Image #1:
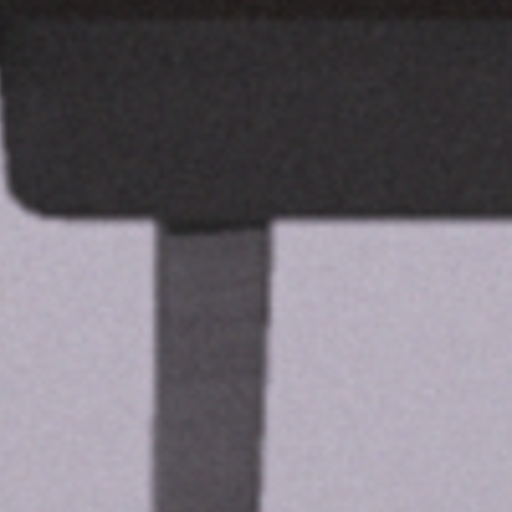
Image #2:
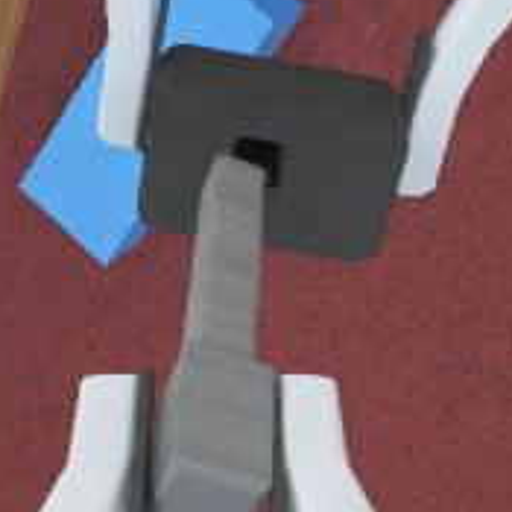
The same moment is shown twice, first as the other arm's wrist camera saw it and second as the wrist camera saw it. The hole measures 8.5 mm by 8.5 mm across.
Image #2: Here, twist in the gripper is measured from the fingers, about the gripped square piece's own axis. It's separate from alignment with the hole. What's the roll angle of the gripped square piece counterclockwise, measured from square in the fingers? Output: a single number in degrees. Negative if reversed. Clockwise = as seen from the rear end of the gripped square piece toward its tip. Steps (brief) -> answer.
Across its tip, its midline runs from (209, 173) to (257, 190)
Square in the fingers, that would run from (207, 181) to (258, 183)
So it's rolled about 20° clockwise
Final answer: -20
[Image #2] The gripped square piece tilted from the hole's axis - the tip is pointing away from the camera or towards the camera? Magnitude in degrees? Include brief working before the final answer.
Tip at (233, 182)
50 mm back along its center line: (216, 373)
If it were straight, that would be at (231, 383)
The difference has a component of 9.5 px towards the camera
At about 6.47 px/mm, that's 9.5 / 6.47 = 1.5 mm
Its rear end leans asin(1.5 / 50) = 2° that way, so its tip points away from the camera
Final answer: 2° away
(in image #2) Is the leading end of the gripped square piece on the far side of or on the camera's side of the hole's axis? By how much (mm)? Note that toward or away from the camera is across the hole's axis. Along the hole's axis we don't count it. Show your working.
Image #2: tip at (233, 182), hole at (258, 163)
Image #1: tip at (214, 194), hole at (268, 117)
Let g be the gap along the axis, d the offset away from image #2's camera, and s the offset to the right in image #2
s ≈ -3.9 mm
In image #2 it looks 2.8 mm out along the axis: 0.48 g + 0.88 d + 0.02 s = 2.8
In image #1 it looks 5.3 mm out along the axis: 0.73 g - 0.66 d + 0.15 s = 5.3
Solving: g = 7.4 mm, d = -0.8 mm
Final answer: 0.8 mm to the camera's side
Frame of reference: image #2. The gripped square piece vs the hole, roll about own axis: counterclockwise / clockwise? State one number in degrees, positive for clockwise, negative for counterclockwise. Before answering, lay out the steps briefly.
Across its tip, its midline runs from (209, 173) to (257, 190)
Matched to the hole, that would run from (208, 177) to (258, 187)
So it's rolled about 10° clockwise
Final answer: 10
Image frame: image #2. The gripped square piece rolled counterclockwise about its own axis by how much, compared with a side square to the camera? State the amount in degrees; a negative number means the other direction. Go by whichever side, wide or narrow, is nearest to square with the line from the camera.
-16
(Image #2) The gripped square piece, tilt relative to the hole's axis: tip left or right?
Right
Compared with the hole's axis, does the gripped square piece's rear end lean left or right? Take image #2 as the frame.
Left
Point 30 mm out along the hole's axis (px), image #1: (272, 408)
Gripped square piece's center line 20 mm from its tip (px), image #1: (208, 389)
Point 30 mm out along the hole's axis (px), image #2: (260, 266)
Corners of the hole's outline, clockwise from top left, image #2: (236, 135), (289, 144), (278, 190), (226, 181)
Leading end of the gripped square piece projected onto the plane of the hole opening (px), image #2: (233, 159)
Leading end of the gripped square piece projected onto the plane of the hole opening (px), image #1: (211, 117)
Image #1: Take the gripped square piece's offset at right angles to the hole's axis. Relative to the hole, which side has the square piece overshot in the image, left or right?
Left
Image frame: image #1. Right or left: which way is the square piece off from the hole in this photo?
It's off to the left.
